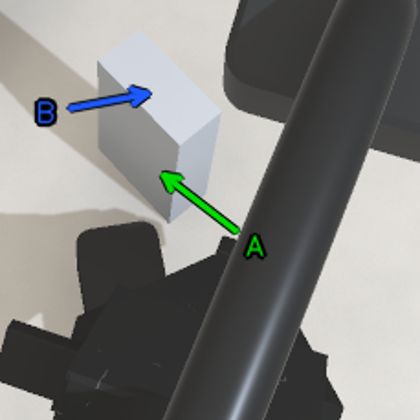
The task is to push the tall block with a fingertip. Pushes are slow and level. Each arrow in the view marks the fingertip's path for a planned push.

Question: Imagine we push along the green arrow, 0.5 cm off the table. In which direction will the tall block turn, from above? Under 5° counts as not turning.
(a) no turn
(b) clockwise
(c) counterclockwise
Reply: a
